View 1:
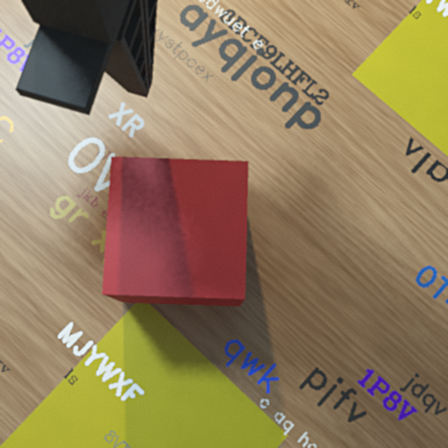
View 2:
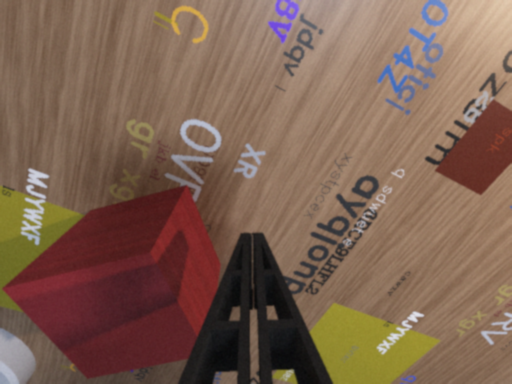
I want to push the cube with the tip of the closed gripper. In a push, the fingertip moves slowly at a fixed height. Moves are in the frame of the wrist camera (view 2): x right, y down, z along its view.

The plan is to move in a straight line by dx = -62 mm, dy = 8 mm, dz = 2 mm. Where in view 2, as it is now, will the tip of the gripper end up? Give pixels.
[98, 260]

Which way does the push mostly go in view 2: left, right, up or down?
left

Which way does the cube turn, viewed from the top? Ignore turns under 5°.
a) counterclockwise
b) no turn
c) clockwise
a

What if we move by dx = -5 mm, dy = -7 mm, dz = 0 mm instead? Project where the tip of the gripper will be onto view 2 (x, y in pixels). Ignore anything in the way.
[239, 225]

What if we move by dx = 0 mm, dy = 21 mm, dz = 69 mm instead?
[253, 252]
